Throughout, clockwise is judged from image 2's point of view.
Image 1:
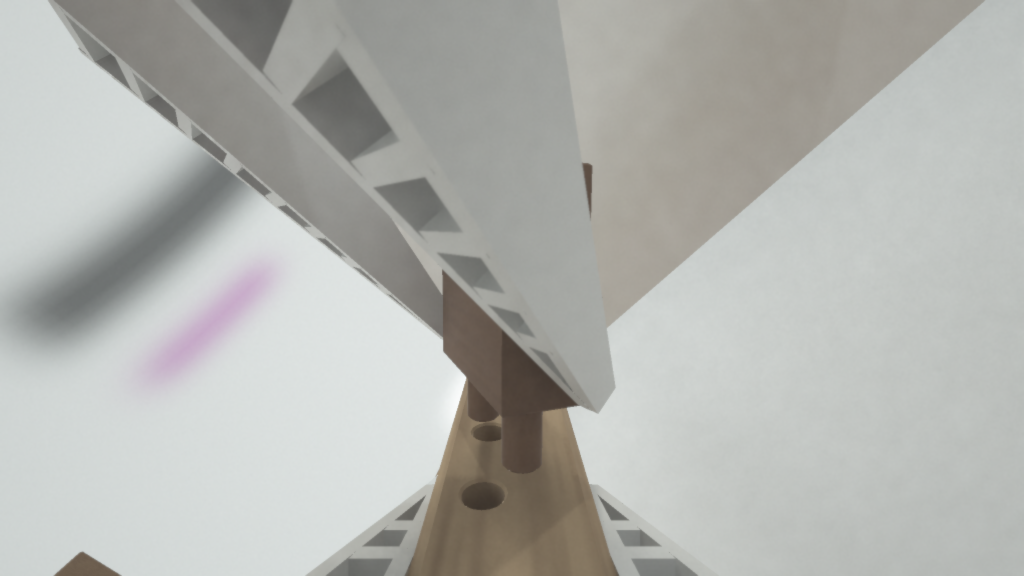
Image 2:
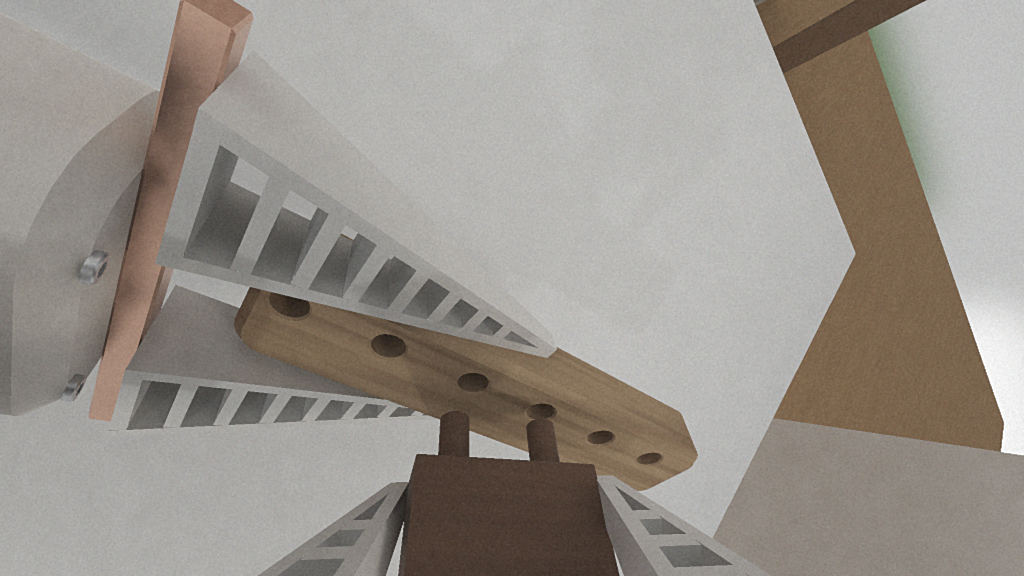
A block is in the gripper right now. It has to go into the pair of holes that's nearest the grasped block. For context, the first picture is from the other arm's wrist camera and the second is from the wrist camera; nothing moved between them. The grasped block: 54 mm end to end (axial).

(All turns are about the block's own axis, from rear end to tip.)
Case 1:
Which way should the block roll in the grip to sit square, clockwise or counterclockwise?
counterclockwise
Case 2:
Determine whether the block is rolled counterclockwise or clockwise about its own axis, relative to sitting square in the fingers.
clockwise
